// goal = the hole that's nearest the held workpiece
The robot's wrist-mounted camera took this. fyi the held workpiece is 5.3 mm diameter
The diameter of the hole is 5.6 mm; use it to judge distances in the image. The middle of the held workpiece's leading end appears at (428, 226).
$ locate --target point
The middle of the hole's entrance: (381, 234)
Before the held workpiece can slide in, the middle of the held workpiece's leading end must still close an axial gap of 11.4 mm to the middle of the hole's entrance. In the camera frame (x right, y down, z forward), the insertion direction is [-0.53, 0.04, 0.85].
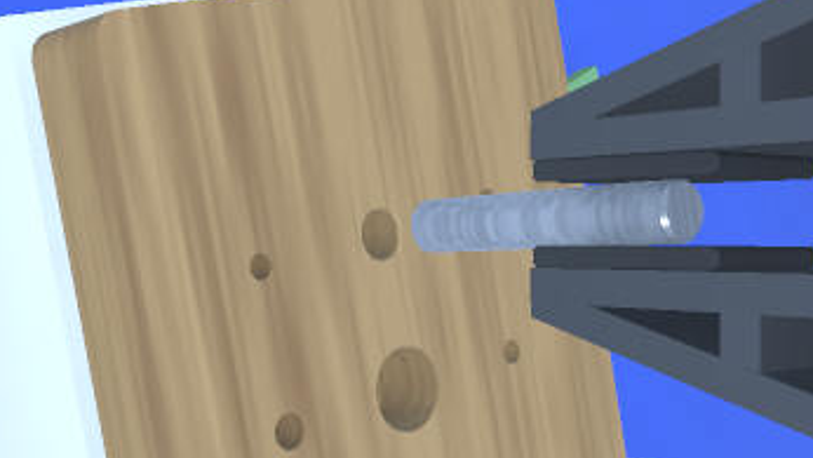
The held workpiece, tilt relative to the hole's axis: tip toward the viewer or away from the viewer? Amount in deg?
Away, 3°

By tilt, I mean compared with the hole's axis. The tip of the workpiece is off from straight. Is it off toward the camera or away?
away
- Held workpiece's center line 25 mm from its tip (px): (640, 213)
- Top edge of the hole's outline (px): (380, 208)

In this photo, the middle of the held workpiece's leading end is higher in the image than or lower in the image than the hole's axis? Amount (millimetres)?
Higher, 0.5 mm

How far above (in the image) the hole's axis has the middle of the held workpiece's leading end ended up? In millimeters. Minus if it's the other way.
0.5
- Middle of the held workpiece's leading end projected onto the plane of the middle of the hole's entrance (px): (348, 231)
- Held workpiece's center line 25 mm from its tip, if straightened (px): (652, 212)
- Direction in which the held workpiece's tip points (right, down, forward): [-0.48, 0.03, 0.88]

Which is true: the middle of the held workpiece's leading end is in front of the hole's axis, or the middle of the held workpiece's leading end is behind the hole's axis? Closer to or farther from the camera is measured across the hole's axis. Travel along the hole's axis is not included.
In front
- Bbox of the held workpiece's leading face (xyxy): [408, 200, 447, 252]
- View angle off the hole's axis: 45°
